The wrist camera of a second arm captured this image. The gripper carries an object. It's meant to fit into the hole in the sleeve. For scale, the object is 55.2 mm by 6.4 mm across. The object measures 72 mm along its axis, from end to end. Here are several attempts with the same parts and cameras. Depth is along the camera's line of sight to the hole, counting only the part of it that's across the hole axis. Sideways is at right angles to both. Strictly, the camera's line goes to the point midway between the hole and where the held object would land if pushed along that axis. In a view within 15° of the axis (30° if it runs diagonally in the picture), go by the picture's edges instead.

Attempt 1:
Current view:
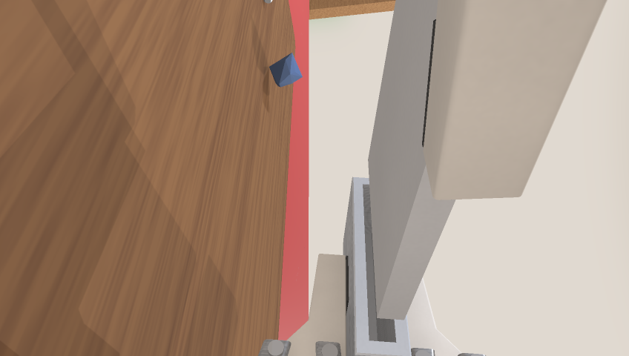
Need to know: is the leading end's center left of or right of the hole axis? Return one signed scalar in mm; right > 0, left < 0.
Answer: 0.0
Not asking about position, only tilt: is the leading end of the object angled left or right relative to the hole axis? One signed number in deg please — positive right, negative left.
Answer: 0
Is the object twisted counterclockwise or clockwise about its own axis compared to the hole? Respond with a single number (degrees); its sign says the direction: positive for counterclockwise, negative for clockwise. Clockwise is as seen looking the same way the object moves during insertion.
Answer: 0
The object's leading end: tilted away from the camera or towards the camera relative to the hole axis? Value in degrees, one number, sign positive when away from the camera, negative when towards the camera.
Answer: 0

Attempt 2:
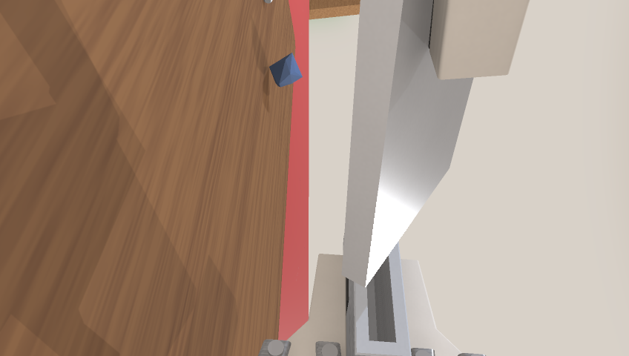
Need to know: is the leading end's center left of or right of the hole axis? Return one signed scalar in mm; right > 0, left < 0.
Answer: 4.6
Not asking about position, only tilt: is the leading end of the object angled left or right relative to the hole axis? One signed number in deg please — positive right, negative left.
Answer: 4
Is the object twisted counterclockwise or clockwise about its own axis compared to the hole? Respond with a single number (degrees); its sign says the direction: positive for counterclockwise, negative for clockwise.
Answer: -32
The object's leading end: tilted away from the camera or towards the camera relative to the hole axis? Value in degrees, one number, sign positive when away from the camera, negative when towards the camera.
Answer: -6

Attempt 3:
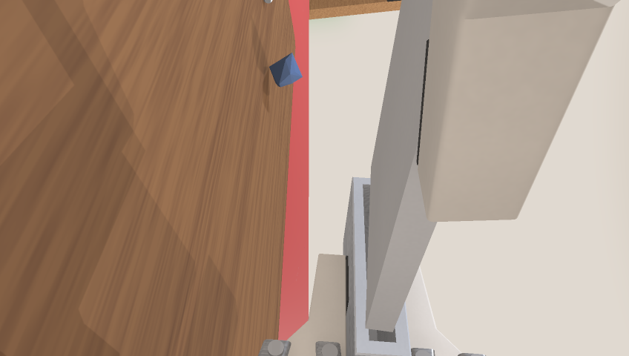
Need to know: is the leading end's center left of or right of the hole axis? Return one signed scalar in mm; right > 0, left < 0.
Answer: -0.2
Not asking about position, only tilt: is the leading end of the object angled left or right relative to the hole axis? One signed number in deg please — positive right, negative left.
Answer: 0
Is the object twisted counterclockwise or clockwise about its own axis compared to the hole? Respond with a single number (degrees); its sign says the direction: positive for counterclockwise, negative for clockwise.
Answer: -4
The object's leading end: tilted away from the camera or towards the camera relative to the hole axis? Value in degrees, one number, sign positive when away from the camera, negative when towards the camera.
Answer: 0

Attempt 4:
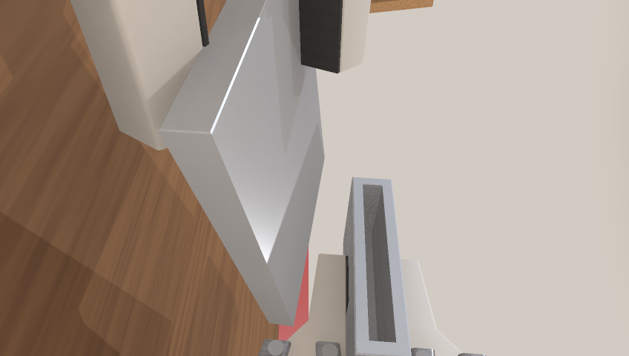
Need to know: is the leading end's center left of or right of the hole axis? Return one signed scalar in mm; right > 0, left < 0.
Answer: -23.4
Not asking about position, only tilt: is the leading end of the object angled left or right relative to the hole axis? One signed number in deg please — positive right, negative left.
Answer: 5
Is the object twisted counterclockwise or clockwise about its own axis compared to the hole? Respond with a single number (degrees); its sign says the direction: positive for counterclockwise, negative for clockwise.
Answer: -6
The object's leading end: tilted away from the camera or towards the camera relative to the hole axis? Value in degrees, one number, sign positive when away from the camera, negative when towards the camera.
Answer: 9

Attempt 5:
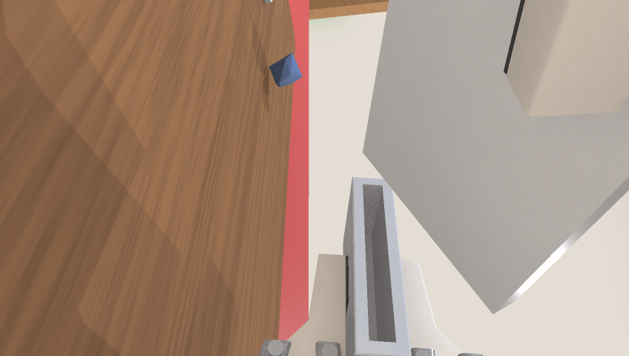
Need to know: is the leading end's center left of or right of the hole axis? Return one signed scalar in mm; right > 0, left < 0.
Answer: 10.7
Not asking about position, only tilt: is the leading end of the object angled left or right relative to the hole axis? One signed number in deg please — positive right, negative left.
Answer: -1
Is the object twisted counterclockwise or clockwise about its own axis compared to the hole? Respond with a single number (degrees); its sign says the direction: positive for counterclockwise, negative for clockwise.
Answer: 31
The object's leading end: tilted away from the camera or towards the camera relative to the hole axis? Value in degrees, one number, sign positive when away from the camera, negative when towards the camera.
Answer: 5
